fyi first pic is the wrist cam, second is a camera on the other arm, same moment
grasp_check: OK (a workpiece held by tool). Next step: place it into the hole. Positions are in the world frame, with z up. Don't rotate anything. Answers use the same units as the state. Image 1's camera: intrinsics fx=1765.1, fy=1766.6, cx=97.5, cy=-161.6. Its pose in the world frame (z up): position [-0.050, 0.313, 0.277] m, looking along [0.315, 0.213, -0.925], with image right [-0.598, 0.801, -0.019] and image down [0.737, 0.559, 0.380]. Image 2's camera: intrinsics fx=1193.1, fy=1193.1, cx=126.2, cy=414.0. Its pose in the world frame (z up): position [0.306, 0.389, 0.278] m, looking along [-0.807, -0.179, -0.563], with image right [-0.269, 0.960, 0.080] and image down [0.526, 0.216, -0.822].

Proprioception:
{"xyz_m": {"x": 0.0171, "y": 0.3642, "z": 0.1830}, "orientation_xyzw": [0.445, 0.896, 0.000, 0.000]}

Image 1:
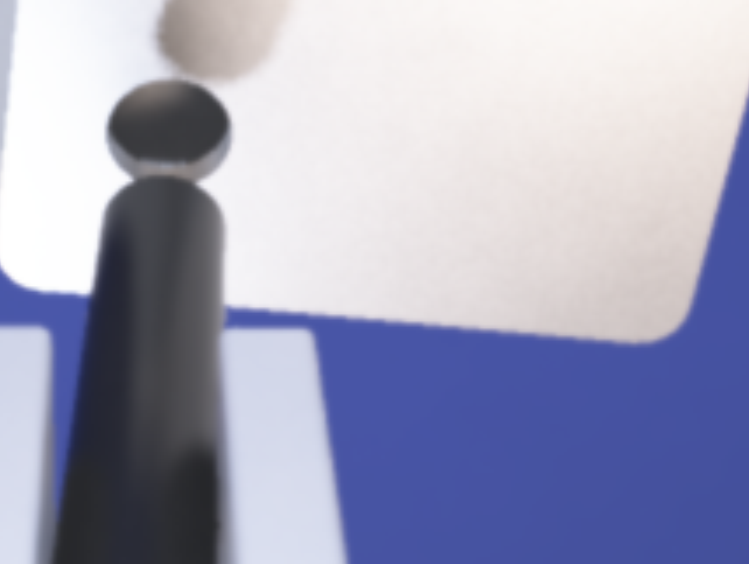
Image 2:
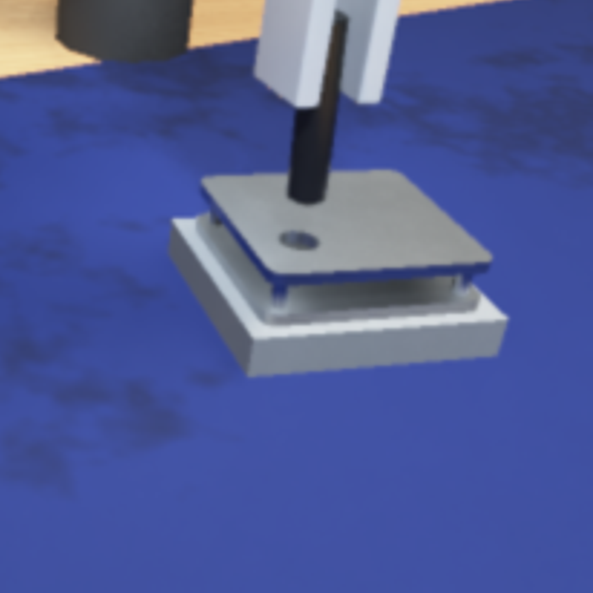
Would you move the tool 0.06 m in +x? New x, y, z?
{"x": 0.0771, "y": 0.3642, "z": 0.1830}
